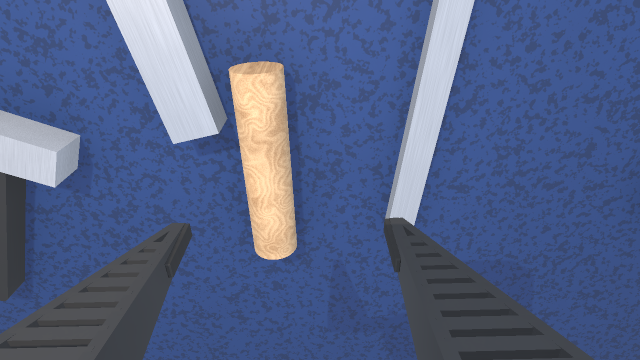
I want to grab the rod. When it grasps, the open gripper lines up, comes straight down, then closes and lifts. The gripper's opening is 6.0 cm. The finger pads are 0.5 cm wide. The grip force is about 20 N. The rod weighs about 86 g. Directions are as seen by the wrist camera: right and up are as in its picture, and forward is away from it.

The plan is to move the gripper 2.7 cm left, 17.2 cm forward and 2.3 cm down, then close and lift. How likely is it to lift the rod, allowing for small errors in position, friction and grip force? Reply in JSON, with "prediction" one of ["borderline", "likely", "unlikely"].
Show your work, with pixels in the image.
Open fingertips: (232, 229) and (310, 227)
Their height above the table: 3.3 cm
Way in: clear.
The fingers overlap it by 0.2 cm from their tips.
They meet a corner or a slope.
That's too steep for friction to hold.
Answer: {"prediction": "unlikely"}

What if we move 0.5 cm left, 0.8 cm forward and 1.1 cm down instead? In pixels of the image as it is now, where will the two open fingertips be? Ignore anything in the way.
(185, 258) and (365, 254)

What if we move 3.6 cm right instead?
(308, 229) and (500, 224)
